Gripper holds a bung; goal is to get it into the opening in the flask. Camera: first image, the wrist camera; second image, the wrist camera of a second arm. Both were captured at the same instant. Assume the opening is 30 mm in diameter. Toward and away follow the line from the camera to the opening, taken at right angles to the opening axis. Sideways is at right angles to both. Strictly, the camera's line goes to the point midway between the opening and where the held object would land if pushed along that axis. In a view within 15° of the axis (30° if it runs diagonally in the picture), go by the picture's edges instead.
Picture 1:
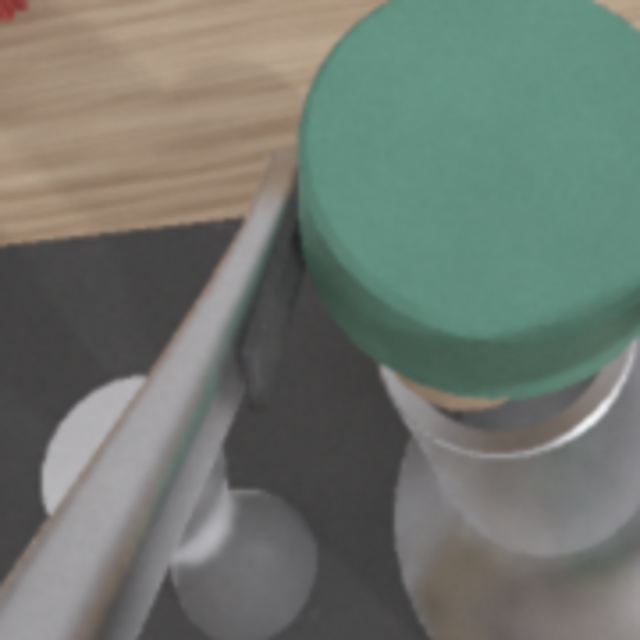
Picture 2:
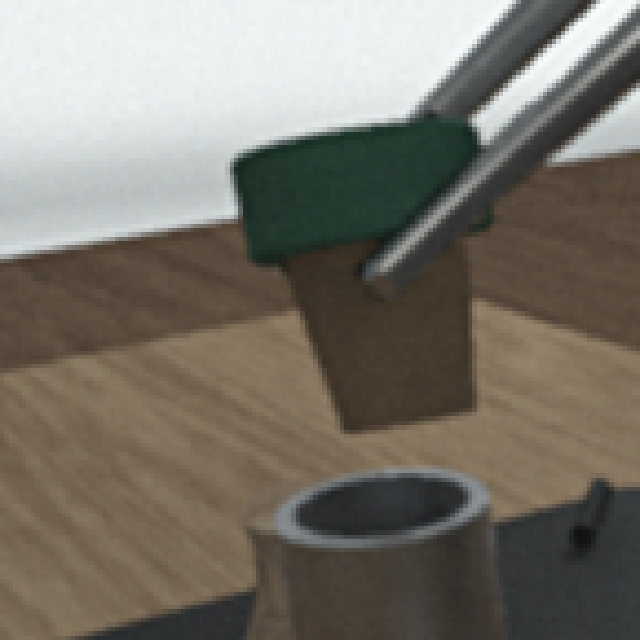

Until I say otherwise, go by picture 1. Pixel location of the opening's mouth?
[505, 320]

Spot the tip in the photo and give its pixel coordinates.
[464, 320]

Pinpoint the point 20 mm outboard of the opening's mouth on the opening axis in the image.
[480, 255]

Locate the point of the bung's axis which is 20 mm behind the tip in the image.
[480, 251]

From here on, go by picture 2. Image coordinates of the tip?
[410, 422]

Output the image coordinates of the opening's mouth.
[382, 504]

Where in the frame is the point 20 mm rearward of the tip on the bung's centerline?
[386, 303]

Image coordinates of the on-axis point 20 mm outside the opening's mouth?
[366, 393]

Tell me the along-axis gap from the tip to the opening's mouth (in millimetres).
14.3

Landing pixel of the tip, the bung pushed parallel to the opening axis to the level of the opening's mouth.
[421, 501]

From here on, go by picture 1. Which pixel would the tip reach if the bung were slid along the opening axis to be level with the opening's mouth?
[484, 364]

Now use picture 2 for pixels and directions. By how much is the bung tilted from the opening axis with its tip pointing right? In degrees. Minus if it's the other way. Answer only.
4

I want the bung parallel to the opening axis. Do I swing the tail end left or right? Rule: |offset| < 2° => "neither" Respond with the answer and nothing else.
right

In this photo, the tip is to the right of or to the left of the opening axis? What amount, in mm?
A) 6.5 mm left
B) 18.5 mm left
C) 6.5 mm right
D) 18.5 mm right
C

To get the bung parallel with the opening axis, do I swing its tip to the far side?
yes

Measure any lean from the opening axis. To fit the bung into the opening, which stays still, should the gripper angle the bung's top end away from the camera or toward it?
Angle the top end 15 degrees toward the camera.

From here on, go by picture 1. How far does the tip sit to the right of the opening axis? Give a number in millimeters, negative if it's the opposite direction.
-4.8

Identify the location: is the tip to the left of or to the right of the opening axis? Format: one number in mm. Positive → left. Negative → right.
4.8
